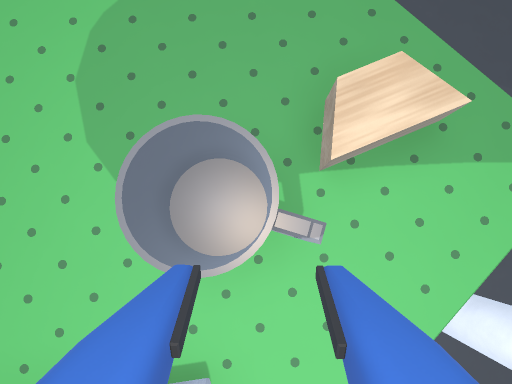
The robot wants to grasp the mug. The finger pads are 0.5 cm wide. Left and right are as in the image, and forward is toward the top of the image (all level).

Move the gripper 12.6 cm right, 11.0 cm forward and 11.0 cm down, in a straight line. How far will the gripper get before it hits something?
About 17.2 cm

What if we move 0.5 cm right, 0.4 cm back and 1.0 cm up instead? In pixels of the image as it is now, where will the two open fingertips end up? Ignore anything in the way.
(210, 289) and (337, 290)

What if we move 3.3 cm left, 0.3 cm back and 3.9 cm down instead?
(144, 266) and (229, 267)
